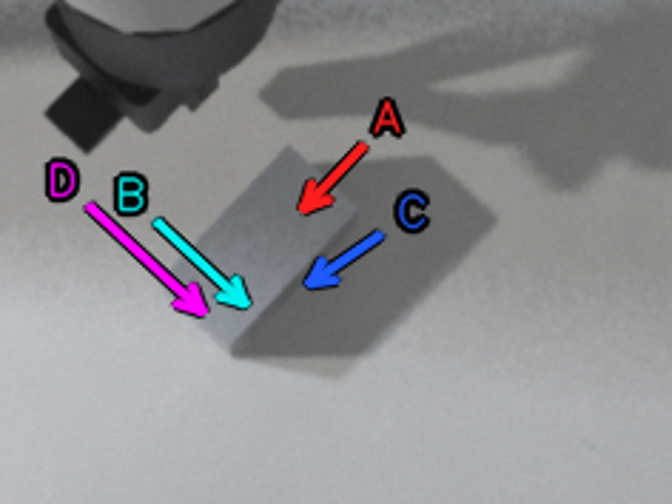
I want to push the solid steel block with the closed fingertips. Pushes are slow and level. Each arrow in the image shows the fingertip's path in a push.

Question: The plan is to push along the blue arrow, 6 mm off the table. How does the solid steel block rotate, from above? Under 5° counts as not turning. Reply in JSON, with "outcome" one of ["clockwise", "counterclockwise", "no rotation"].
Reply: {"outcome": "no rotation"}
